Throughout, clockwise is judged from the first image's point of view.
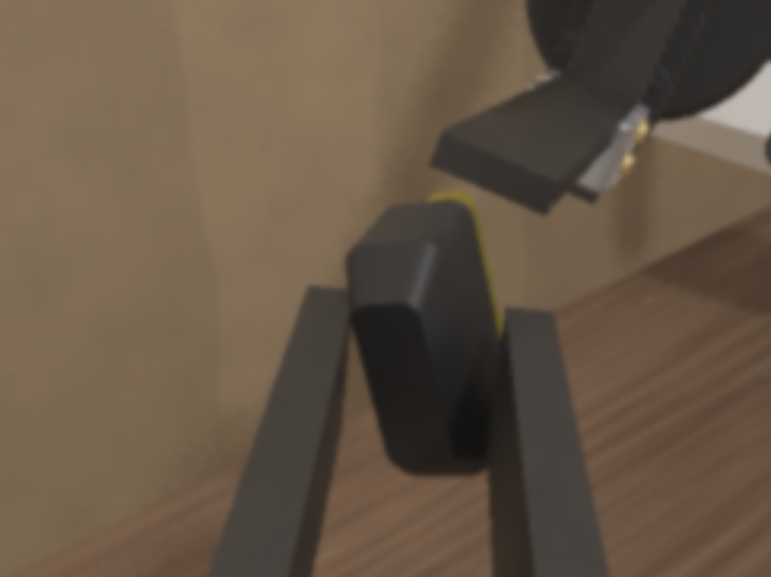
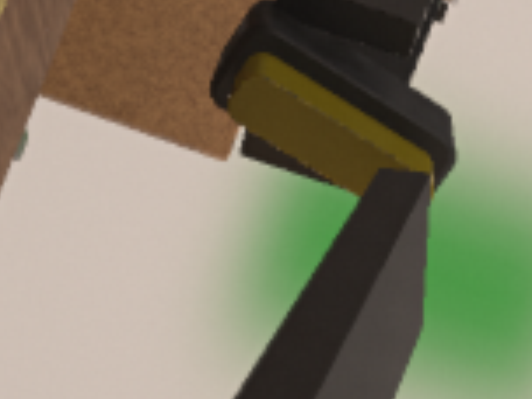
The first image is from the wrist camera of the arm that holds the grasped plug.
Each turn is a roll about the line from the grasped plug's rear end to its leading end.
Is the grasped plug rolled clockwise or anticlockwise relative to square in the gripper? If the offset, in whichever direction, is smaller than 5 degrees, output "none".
Anticlockwise
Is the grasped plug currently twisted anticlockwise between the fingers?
Yes
